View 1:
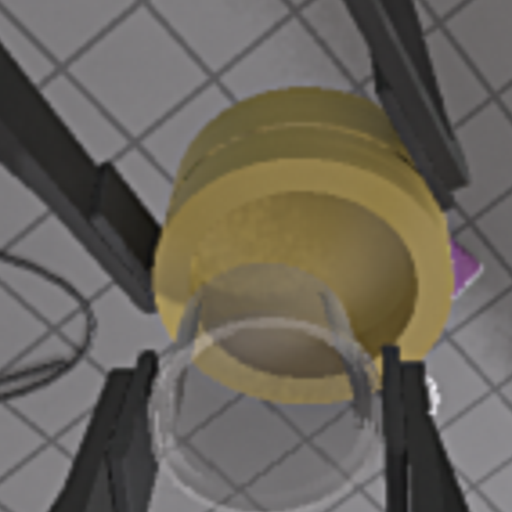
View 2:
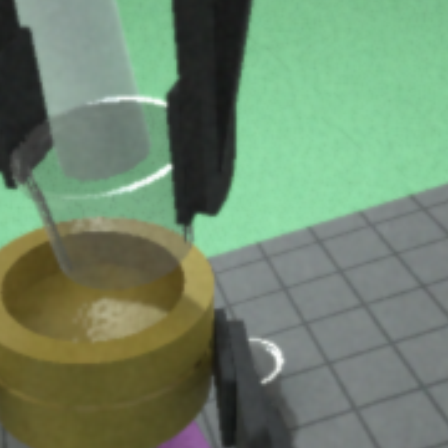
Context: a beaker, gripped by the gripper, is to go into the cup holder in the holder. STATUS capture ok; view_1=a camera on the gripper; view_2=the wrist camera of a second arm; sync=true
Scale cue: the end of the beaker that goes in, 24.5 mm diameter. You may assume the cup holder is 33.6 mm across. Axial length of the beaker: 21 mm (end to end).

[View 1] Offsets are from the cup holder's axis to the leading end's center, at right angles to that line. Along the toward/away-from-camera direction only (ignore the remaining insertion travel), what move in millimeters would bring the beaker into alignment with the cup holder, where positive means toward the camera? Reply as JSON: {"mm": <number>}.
{"mm": 3.5}
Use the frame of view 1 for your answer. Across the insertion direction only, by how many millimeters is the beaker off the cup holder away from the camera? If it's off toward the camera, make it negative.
+3.5 mm
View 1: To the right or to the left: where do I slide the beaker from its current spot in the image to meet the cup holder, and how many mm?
To the right, 5.2 mm
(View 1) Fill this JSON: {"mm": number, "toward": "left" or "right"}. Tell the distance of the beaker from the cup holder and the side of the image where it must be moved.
{"mm": 5.2, "toward": "right"}
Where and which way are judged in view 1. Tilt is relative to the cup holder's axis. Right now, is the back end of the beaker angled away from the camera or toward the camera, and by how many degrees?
Toward the camera, 8 degrees
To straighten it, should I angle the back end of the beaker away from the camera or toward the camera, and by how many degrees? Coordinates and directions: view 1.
Away from the camera, 8 degrees
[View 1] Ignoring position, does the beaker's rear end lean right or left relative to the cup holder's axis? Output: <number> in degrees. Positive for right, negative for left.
5
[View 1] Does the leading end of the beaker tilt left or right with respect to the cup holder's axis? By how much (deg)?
Left, 5 degrees
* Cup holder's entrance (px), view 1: [303, 289]
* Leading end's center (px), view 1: [263, 339]
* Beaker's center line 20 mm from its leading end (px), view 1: [268, 418]
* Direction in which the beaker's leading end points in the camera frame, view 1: [-0.09, -0.43, 0.90]
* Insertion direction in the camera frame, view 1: [0.00, -0.54, 0.84]
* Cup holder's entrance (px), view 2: [93, 281]
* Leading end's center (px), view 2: [125, 243]
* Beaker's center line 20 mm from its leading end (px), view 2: [102, 148]
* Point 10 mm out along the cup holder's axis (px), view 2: [89, 235]
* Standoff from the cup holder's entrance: 8.0 mm
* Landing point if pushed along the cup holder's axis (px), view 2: [127, 279]
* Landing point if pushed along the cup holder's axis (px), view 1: [267, 306]
